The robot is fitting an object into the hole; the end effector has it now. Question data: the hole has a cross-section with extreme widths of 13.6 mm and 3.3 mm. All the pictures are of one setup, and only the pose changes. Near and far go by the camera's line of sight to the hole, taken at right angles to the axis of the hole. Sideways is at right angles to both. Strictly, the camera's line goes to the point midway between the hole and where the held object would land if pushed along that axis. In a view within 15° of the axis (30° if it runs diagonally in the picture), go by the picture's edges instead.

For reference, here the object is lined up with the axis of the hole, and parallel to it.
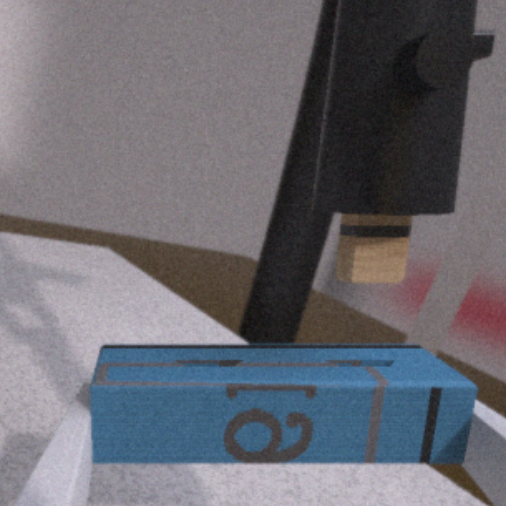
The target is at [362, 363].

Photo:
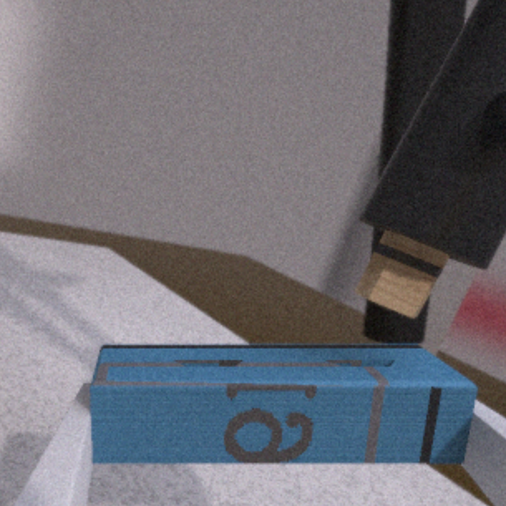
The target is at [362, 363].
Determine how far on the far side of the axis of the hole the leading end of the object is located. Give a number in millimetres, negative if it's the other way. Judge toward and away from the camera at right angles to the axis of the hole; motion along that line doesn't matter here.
2

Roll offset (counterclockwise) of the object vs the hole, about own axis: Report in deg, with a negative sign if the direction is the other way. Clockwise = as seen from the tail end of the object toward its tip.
-5.3

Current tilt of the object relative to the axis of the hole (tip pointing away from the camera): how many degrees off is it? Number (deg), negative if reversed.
-11.3

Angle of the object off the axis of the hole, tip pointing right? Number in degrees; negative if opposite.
-19.1

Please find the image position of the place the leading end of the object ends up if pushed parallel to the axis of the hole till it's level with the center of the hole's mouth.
[380, 362]

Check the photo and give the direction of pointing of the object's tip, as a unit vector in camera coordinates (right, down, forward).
[-0.37, 0.90, 0.23]

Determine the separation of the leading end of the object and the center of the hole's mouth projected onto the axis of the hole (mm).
11

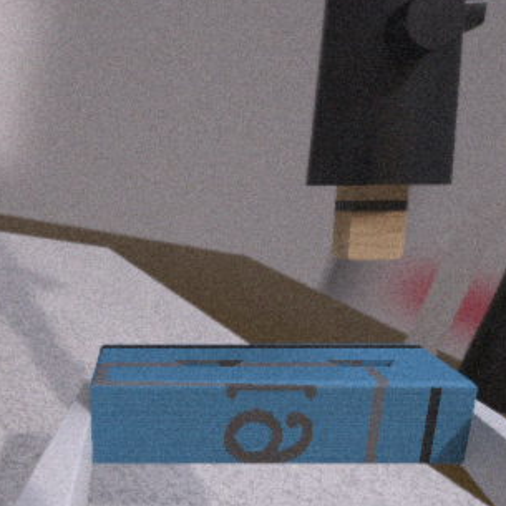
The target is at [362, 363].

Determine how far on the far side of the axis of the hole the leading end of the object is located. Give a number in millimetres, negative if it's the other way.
-2

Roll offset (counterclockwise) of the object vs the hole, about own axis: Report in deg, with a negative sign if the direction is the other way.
-0.4

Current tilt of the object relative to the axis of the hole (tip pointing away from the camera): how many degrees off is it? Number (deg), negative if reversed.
-1.9

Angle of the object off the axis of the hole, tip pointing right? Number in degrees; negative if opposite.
1.4

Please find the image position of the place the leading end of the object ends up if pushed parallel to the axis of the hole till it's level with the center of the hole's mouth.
[357, 365]

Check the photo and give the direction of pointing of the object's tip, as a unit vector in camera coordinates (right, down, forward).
[0.01, 0.97, 0.24]

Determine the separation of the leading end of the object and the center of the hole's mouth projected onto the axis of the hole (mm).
21

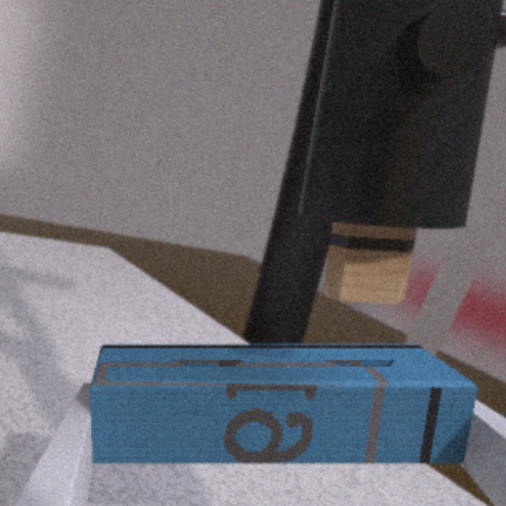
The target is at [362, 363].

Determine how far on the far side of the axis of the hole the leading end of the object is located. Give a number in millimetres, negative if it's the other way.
-15

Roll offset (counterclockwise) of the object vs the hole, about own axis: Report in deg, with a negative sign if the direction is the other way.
-5.1

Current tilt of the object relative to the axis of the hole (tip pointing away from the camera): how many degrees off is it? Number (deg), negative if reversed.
0.0

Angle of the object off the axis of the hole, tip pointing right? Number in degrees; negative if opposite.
-2.7

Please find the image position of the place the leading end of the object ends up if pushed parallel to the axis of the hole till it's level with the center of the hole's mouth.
[354, 392]

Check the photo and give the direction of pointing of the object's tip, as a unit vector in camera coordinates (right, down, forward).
[-0.04, 0.95, 0.30]

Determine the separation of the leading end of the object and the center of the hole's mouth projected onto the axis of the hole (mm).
16

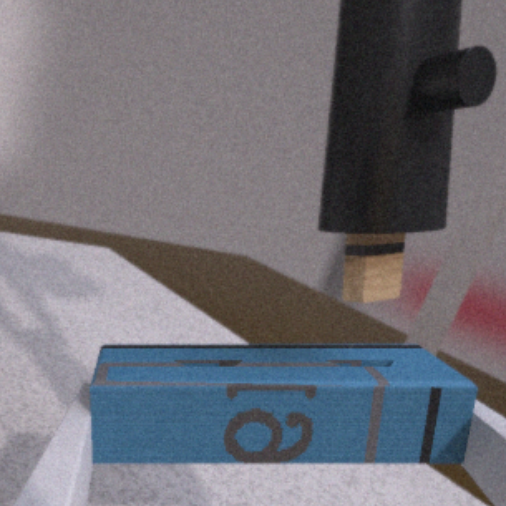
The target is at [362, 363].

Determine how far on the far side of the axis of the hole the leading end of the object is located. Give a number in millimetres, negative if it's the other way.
-1

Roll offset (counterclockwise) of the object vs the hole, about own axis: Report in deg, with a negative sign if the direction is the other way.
23.8

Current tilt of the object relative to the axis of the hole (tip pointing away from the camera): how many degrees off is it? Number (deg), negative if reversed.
-1.2

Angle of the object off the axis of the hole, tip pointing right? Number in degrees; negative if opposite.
1.9

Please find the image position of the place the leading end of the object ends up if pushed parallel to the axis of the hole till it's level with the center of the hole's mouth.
[366, 366]

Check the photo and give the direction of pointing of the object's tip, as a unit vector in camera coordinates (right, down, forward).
[0.02, 0.97, 0.25]

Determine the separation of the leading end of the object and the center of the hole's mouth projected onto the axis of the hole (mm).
13

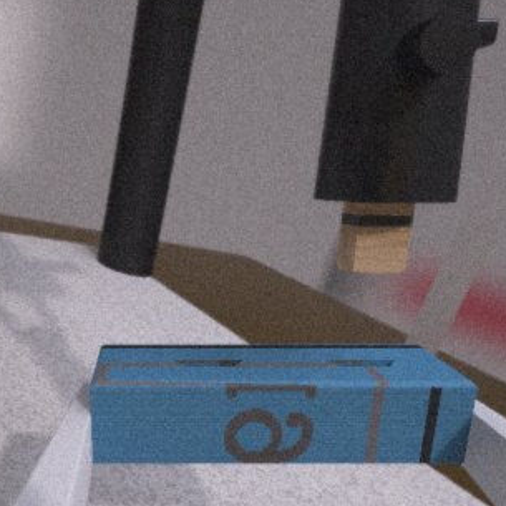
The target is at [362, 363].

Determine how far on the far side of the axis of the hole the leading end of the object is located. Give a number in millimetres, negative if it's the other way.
0

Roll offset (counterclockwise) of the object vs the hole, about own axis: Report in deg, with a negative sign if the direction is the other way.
0.0

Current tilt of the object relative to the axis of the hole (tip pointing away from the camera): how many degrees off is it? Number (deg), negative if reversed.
-0.2

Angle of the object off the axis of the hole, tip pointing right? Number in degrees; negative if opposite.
-0.4

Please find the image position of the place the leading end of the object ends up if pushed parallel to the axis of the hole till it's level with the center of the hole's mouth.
[362, 363]

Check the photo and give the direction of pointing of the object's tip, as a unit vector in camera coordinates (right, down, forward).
[-0.01, 0.96, 0.28]

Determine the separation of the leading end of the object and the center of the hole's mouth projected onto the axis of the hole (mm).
18

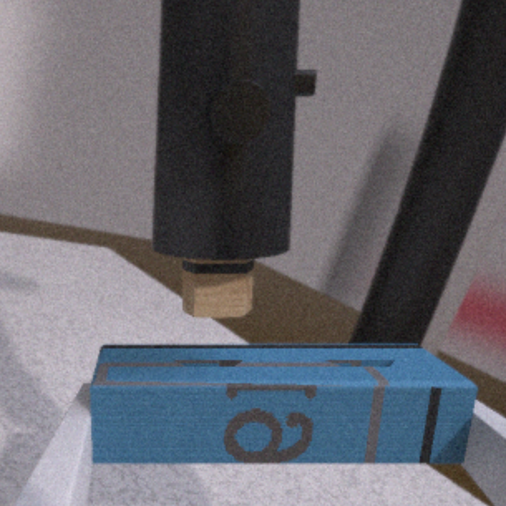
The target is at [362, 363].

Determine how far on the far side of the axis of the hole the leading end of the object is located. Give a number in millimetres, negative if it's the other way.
-9

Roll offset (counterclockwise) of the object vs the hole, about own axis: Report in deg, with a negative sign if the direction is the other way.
0.4

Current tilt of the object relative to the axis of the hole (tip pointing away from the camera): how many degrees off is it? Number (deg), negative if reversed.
5.1

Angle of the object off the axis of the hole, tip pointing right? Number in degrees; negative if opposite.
-0.9

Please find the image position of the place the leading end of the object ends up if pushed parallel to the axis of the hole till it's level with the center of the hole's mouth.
[215, 365]

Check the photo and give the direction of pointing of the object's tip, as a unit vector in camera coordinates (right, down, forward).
[0.01, 0.93, 0.37]

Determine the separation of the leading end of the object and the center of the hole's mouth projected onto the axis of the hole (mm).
10
